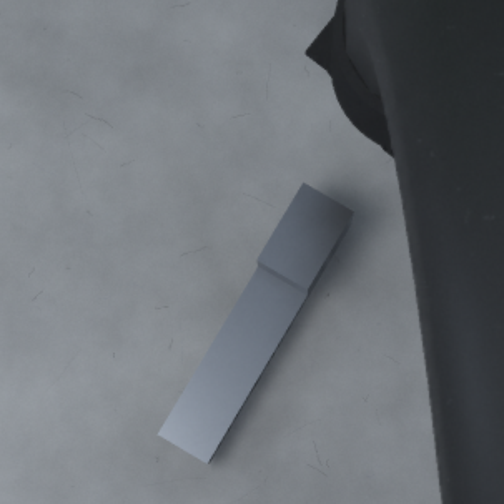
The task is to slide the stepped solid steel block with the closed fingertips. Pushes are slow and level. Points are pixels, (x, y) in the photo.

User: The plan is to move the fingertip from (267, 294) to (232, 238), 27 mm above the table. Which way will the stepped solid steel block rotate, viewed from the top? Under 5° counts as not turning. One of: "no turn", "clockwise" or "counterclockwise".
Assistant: no turn
